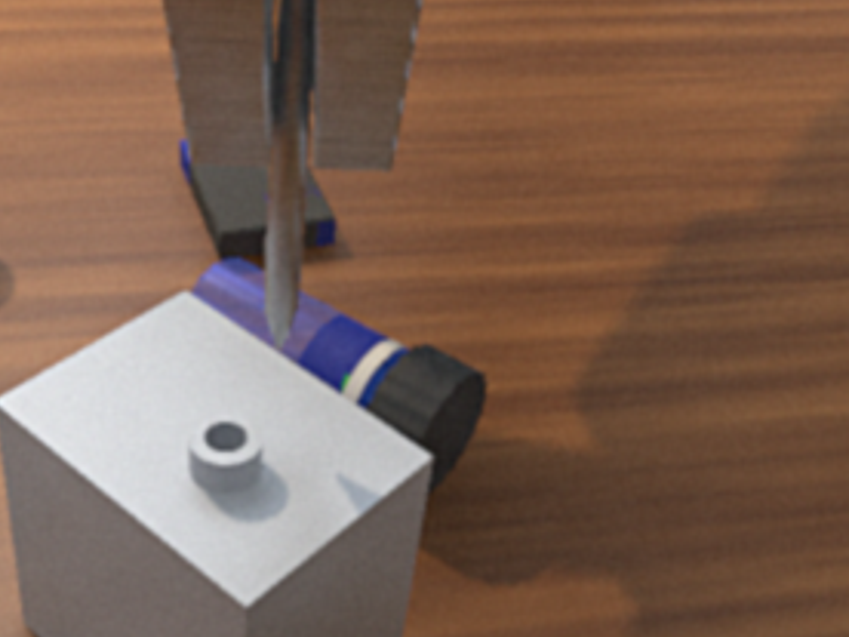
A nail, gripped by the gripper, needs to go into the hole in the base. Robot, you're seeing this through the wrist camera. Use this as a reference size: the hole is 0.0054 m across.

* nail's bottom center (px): (279, 348)
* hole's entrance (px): (225, 437)
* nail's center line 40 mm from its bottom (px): (295, 54)
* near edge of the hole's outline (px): (224, 453)
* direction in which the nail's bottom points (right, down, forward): [-0.07, 0.80, 0.60]
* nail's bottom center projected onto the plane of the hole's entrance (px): (276, 387)

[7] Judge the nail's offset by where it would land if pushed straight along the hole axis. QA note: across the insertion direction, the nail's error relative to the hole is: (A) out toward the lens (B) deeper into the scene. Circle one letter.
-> B

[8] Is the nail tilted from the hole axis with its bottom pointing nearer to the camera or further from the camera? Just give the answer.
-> nearer

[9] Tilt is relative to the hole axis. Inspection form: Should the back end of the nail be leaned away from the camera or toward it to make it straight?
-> The back end should be leaned 3° toward the camera.

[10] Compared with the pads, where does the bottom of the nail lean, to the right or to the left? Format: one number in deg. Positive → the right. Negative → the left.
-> -2
